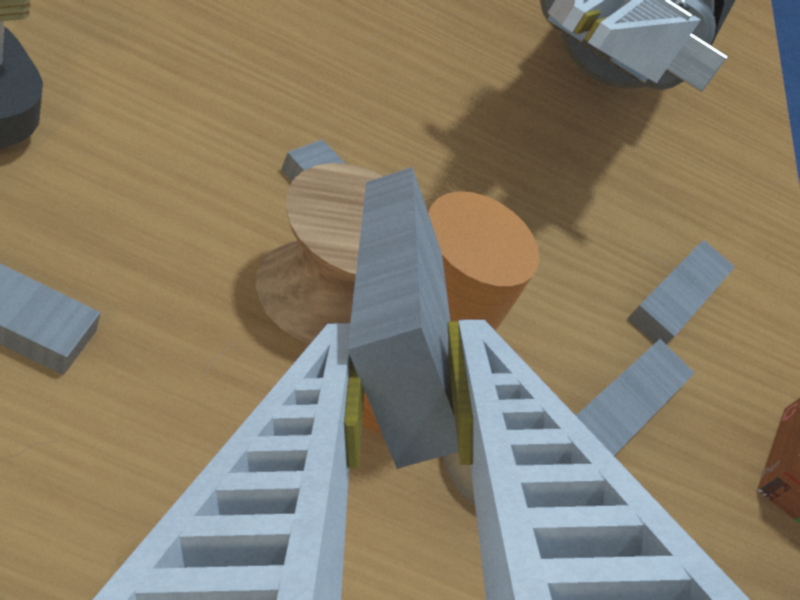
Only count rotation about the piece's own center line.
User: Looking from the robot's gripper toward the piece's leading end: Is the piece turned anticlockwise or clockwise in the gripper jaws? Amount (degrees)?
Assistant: Anticlockwise, 17°

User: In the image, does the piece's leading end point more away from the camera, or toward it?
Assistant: Away
